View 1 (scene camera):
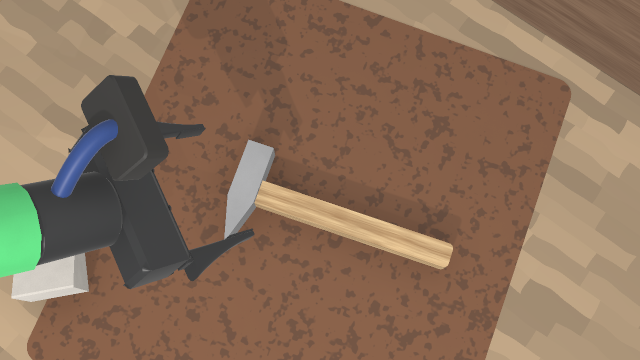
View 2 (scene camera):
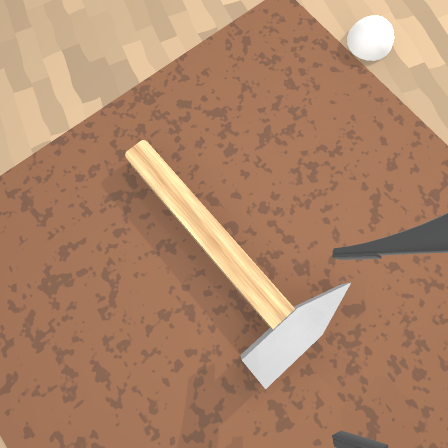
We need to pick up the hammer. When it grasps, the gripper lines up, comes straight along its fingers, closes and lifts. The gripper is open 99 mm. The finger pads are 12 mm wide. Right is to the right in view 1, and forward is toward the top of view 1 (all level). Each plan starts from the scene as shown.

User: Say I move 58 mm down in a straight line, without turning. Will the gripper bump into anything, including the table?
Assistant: No

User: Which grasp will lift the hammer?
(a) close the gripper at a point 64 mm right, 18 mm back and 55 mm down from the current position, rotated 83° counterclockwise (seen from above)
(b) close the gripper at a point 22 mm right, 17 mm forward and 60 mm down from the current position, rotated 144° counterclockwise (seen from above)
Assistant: (b)

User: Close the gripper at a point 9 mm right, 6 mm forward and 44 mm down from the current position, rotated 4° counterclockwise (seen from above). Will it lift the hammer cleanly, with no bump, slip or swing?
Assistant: No.

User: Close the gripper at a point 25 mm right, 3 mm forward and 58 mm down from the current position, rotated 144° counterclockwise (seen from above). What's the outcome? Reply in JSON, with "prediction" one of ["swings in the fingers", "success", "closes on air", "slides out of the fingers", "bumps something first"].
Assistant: {"prediction": "success"}

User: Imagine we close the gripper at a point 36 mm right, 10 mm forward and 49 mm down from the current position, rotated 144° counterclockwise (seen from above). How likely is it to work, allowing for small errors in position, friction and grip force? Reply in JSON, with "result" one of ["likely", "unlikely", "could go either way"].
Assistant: {"result": "could go either way"}

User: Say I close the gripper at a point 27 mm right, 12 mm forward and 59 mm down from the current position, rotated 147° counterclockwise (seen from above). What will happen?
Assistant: It's held firmly, and lifts cleanly.
